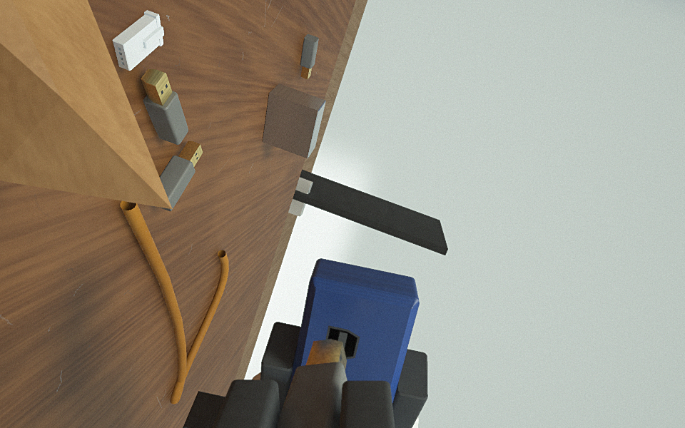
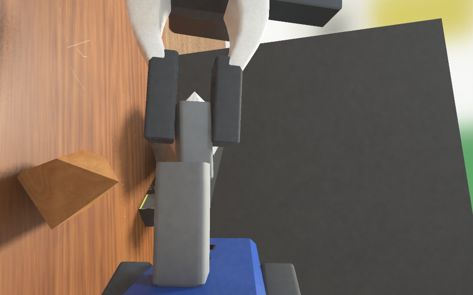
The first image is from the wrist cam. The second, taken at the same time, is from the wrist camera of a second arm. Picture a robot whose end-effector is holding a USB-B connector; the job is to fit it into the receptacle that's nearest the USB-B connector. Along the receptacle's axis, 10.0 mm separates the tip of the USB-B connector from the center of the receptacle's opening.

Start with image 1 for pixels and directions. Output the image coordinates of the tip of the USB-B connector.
(330, 352)
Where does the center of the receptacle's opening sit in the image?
(341, 344)
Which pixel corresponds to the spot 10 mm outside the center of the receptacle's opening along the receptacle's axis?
(338, 365)
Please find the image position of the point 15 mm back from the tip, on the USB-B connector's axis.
(321, 390)
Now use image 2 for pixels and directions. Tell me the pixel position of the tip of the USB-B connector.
(195, 214)
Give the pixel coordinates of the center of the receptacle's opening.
(201, 247)
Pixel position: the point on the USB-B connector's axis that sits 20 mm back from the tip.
(193, 156)
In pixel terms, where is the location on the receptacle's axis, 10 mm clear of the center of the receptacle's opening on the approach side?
(201, 216)
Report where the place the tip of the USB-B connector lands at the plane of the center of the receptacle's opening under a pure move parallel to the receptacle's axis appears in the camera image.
(194, 244)
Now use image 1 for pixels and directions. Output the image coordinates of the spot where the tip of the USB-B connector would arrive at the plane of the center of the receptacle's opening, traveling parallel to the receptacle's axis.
(334, 332)
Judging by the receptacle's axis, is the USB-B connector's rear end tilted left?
Yes
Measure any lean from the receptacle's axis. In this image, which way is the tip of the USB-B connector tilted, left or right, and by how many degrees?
Right, 2 degrees
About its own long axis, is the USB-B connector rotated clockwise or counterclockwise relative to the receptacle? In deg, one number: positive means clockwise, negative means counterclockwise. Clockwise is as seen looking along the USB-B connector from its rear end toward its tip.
-23
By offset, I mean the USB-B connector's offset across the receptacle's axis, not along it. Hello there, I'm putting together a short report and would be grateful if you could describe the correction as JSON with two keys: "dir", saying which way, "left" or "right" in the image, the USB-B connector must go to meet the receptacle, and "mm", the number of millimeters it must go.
{"dir": "right", "mm": 2.4}
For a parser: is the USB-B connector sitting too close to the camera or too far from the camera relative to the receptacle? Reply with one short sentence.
It is too close to the camera.
